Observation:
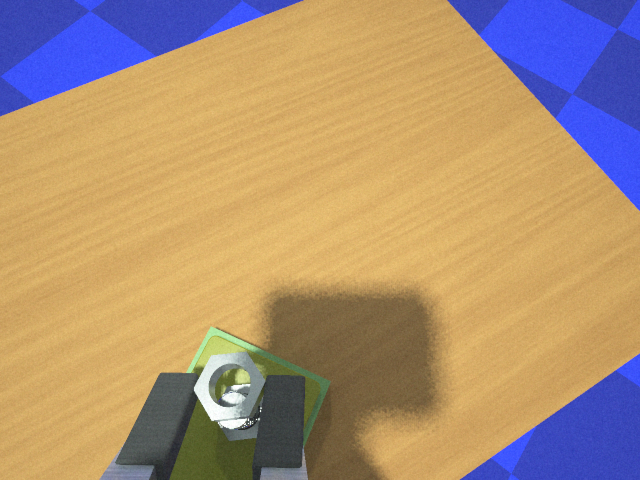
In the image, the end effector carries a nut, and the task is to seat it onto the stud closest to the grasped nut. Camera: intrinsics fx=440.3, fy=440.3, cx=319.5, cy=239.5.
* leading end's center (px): (234, 388)
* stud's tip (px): (233, 410)
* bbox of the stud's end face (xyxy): [215, 391, 250, 429]
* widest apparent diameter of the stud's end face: 38 px
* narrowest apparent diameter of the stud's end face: 35 px
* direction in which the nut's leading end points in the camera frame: [-0.02, 0.42, 0.91]
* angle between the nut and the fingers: 47°
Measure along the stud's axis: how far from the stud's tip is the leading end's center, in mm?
Can't tell exactly from nearly end-on: probably 0 to 3 mm. A look from the side would help.
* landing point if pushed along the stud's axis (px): (235, 388)
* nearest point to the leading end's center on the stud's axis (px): (232, 410)
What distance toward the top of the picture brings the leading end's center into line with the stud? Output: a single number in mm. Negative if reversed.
-5.5
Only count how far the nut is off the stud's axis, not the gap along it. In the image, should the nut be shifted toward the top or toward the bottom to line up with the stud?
Toward the bottom
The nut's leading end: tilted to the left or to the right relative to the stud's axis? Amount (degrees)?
0°
